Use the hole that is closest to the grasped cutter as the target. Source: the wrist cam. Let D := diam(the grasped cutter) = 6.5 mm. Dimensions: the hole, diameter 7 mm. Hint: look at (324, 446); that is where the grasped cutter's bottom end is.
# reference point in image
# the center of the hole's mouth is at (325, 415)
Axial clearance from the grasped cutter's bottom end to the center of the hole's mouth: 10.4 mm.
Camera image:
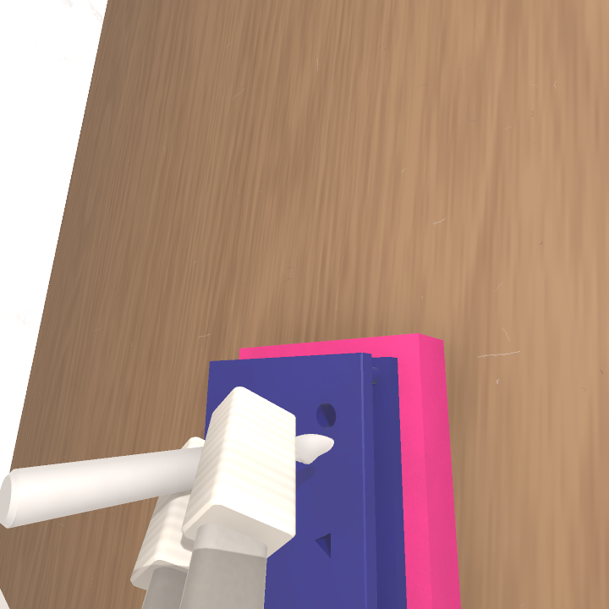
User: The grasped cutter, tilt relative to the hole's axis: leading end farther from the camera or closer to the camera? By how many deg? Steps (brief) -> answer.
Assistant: Leading end at (324, 446)
50 mm back along its center line: (112, 481)
If it were straight, that would be at (112, 482)
The difference has a component of 0.2 px farther from the camera
At about 3.15 px/mm, that's 0.2 / 3.15 = 0.1 mm
Its rear end leans asin(0.1 / 50) = 0° that way
So: 0 deg
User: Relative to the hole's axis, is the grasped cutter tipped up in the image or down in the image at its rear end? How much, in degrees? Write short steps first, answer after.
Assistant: Leading end at (324, 446)
50 mm back along its center line: (112, 481)
If it were straight, that would be at (112, 482)
The difference has a component of 0.9 px up in the image
At about 7.64 px/mm, that's 0.9 / 7.64 = 0.1 mm
Its rear end leans asin(0.1 / 50) = 0° that way
So: 0 deg
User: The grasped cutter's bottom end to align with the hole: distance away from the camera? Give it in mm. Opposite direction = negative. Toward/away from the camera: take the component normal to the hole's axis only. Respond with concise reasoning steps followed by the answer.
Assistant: Leading end at (324, 446), hole at (325, 415)
Gap along the axis ≈ 10.4 mm
Pushed straight in, it lands at (348, 442)
Its miss has a component of 19.0 px closer to the camera
Scale that way ≈ 2.99 px/mm
Offset = 19.0 / 2.99 = 6.4 mm
So: 6.4
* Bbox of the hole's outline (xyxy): [316, 402, 335, 428]
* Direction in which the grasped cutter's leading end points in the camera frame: [0.65, 0.18, 0.74]
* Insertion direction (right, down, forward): [0.65, 0.18, 0.74]
